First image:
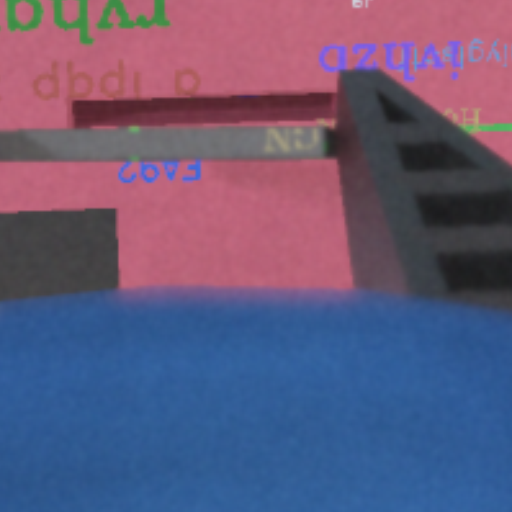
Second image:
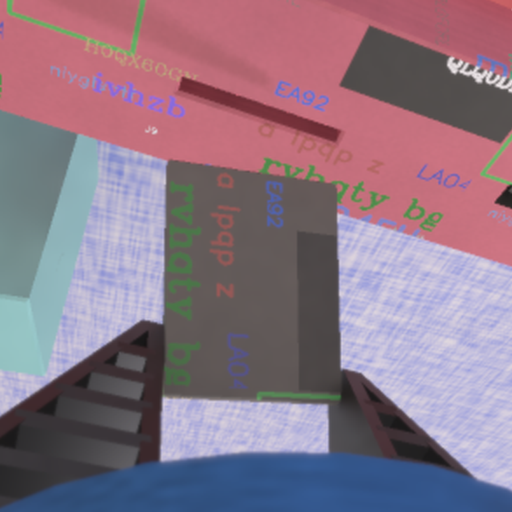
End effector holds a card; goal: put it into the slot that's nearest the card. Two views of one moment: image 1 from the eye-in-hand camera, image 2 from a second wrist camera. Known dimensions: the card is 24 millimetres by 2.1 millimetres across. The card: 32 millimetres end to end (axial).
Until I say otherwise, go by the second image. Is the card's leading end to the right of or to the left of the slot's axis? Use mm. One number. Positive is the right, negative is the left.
0.1
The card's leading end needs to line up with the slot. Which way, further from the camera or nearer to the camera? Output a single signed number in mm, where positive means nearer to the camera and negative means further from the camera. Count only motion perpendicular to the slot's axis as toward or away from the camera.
-0.1
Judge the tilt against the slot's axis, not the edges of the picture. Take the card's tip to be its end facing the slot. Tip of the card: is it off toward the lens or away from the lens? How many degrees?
Toward the lens, 18.1°
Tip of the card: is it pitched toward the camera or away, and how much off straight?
Toward, 18.1°
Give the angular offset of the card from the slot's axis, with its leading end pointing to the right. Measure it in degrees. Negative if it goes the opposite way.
-7.2
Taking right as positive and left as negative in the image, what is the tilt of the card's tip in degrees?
-7.2°
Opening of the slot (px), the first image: (206, 111)
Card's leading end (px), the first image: (211, 148)
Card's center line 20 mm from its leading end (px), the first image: (170, 146)
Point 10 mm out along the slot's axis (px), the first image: (211, 140)
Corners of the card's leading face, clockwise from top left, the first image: (72, 138), (353, 134), (353, 159), (72, 162)
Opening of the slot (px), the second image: (261, 113)
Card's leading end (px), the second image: (253, 174)
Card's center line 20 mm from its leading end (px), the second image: (254, 313)
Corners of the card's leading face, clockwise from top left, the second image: (168, 158), (336, 183), (331, 189), (165, 165)
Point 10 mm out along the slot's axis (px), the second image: (254, 162)
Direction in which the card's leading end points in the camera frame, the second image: [-0.02, -0.98, 0.19]
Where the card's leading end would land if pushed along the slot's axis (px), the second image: (262, 112)
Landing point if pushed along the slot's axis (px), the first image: (205, 112)
